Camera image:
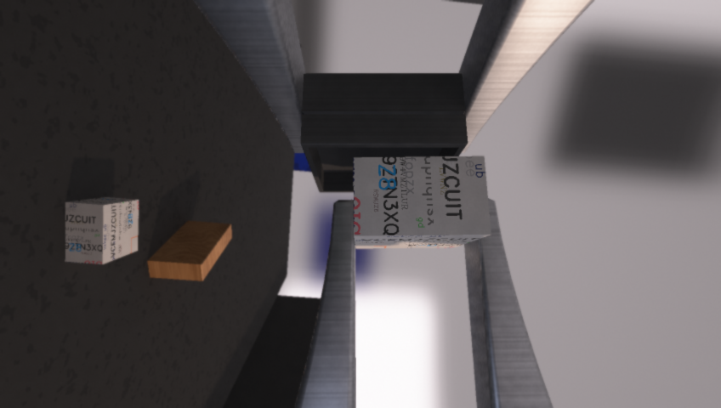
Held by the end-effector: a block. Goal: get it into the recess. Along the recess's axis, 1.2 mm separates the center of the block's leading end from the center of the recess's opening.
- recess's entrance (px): (379, 173)
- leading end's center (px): (409, 175)
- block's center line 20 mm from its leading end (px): (412, 233)
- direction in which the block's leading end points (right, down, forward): [-0.01, -0.98, 0.21]
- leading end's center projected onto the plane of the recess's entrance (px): (409, 172)
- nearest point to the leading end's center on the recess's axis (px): (379, 176)
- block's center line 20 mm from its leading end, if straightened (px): (412, 232)

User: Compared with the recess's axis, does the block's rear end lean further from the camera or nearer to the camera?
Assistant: further

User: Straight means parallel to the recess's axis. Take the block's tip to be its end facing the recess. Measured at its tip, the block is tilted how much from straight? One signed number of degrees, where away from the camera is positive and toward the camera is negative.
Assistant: -3°

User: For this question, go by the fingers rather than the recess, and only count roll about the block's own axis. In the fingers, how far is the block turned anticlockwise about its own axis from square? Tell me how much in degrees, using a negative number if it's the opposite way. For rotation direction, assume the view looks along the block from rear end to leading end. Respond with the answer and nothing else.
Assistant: 0
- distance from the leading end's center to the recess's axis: 10.3 mm
